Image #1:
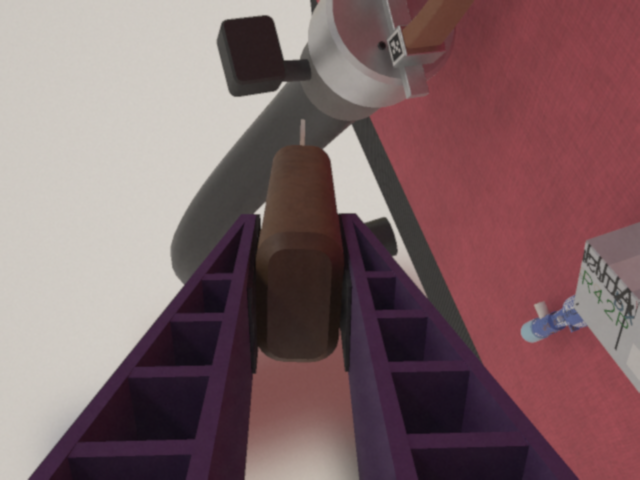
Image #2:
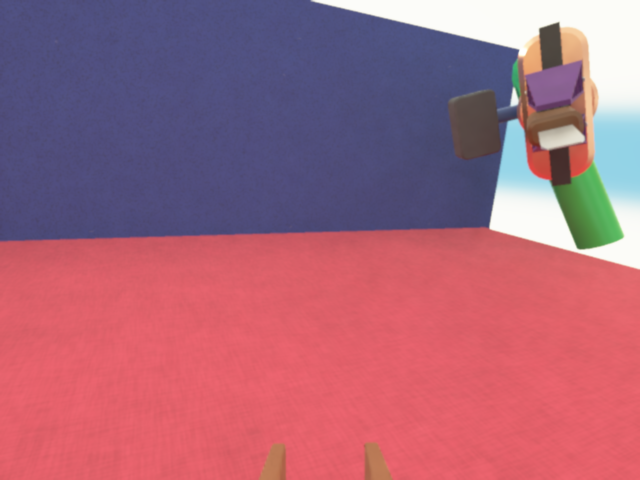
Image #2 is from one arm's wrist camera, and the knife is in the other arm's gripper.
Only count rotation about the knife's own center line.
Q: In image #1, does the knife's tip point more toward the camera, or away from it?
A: Away
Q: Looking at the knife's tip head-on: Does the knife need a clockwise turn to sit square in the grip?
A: Yes
